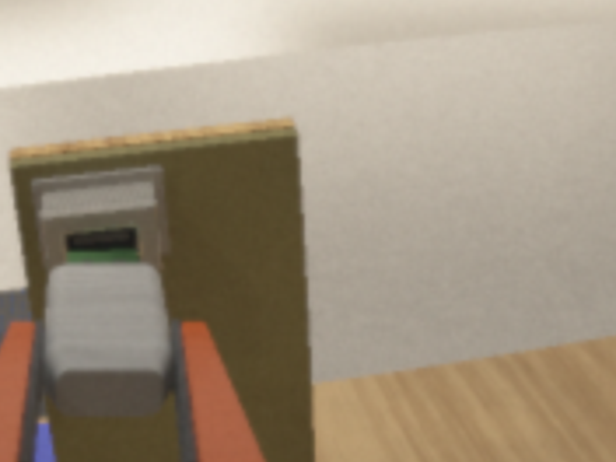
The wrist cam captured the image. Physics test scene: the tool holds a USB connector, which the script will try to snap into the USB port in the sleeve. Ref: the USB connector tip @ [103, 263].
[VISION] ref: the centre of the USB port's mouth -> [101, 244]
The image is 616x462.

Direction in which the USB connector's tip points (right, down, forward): [-0.02, -0.29, 0.96]

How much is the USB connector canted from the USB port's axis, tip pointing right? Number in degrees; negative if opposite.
-0.8

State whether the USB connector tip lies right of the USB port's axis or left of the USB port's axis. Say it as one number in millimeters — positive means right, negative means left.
+0.1
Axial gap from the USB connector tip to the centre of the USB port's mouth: 8.0 mm

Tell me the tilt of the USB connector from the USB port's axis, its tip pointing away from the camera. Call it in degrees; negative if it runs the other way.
+2.3

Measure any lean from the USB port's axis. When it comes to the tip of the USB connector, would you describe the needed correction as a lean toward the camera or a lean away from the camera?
Toward
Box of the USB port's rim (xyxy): [63, 226, 139, 262]
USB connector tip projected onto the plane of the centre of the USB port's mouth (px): [102, 245]

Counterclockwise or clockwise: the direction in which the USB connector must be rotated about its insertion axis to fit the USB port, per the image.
counterclockwise
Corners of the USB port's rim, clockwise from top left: [63, 234], [136, 226], [139, 254], [67, 262]
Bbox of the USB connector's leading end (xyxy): [67, 250, 138, 276]
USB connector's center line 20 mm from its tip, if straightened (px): [103, 313]
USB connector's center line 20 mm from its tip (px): [105, 308]
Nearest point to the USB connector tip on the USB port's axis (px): [102, 261]
